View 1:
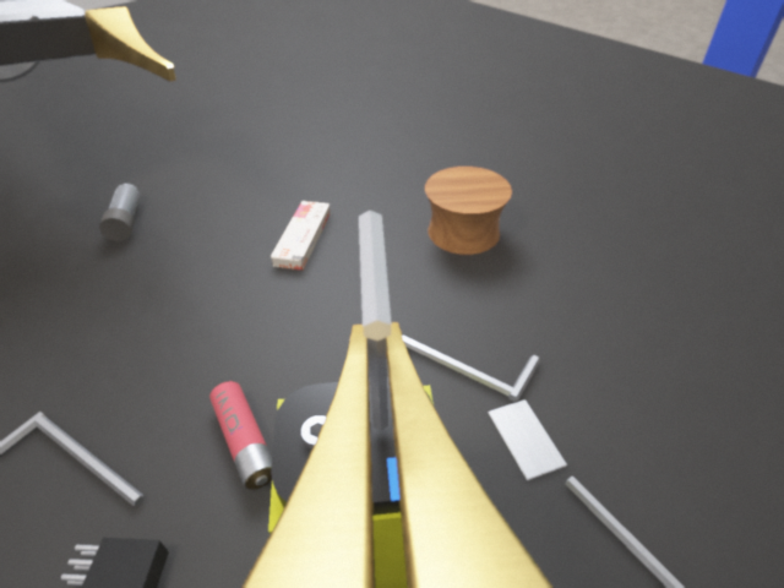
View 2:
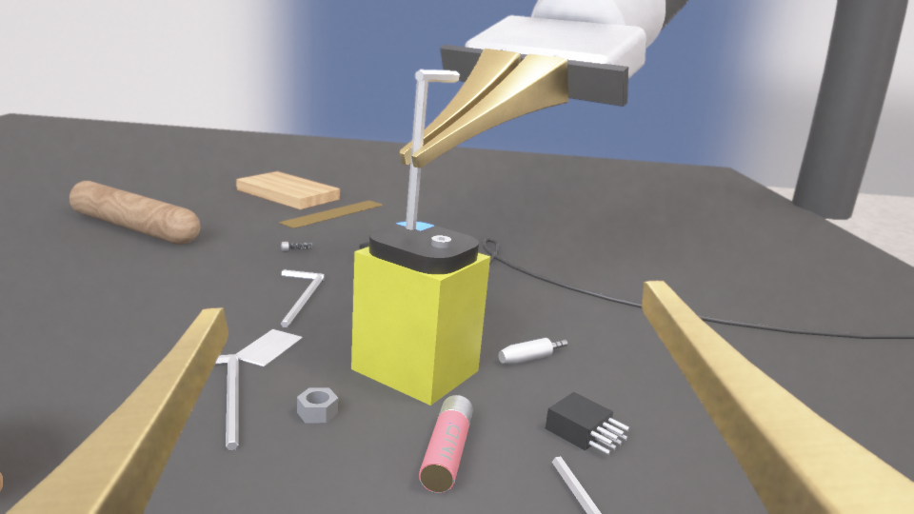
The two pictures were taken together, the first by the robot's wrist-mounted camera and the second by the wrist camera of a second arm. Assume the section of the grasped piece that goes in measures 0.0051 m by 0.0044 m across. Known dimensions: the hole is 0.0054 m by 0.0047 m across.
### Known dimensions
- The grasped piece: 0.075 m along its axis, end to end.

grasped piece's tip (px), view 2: [410, 229]
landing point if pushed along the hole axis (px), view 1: [380, 423]

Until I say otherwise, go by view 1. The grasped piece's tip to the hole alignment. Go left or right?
left

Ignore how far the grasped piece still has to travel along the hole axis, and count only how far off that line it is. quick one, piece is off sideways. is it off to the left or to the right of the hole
to the right

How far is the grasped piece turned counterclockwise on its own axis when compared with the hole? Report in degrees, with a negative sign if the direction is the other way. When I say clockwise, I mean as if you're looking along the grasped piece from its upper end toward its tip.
-2
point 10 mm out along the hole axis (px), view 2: [443, 218]

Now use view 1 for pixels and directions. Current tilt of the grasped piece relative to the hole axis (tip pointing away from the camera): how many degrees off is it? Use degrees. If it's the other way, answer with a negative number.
2

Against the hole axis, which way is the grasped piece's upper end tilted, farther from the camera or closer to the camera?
closer
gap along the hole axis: 0 mm
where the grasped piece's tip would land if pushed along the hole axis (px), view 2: [410, 229]
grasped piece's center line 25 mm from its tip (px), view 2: [414, 178]
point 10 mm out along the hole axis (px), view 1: [313, 410]
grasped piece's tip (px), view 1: [380, 423]
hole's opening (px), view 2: [441, 238]
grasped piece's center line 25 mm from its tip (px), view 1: [378, 373]
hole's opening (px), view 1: [317, 429]

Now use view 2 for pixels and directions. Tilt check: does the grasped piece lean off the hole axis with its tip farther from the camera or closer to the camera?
closer

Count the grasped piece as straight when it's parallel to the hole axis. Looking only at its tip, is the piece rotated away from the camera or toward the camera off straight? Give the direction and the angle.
Toward the camera, 2°
